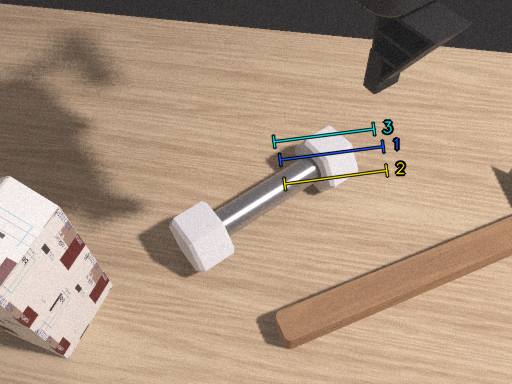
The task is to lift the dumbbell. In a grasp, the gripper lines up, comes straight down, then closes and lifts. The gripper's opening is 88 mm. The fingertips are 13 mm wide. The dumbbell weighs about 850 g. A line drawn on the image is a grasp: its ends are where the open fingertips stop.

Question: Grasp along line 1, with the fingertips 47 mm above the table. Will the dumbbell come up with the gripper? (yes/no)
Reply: no
